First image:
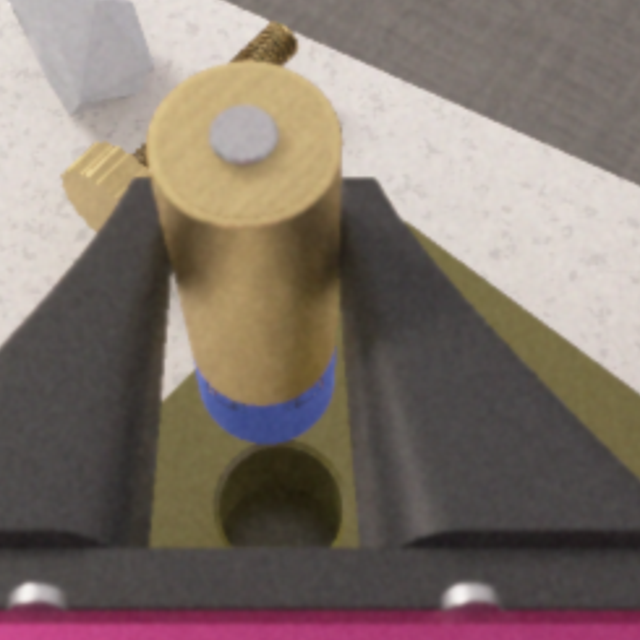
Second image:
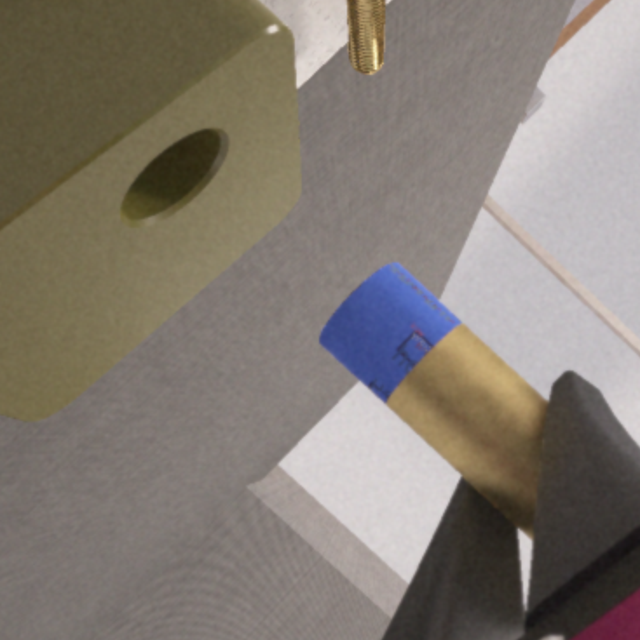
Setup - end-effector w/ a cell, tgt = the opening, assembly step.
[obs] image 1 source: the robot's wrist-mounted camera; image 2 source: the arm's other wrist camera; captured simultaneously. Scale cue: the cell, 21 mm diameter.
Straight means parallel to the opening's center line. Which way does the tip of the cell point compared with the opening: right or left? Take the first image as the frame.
Right
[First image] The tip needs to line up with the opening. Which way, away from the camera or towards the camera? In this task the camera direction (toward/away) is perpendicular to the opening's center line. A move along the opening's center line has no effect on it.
towards
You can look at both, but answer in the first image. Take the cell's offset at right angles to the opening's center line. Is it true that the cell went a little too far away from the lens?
Yes
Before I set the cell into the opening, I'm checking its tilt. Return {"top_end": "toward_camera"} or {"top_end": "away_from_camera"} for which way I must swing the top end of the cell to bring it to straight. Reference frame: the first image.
{"top_end": "away_from_camera"}
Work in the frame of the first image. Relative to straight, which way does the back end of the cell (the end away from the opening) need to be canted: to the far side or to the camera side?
Far side
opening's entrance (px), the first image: (280, 505)
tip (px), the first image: (266, 376)
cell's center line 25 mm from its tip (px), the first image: (260, 311)
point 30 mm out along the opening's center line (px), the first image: (284, 440)
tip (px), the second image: (358, 302)
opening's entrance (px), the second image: (177, 179)
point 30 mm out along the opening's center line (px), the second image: (301, 294)
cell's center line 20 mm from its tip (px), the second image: (436, 374)
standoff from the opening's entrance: 38 mm
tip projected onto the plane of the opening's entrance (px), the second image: (209, 162)
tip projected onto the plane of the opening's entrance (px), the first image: (265, 465)
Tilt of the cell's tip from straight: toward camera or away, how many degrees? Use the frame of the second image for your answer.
Away, 4°
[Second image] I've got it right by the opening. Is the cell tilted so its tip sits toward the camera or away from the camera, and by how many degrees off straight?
Tip away from the camera, 4°
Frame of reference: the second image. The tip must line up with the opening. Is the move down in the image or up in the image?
down
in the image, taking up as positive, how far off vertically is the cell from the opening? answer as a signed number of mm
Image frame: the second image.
+6 mm
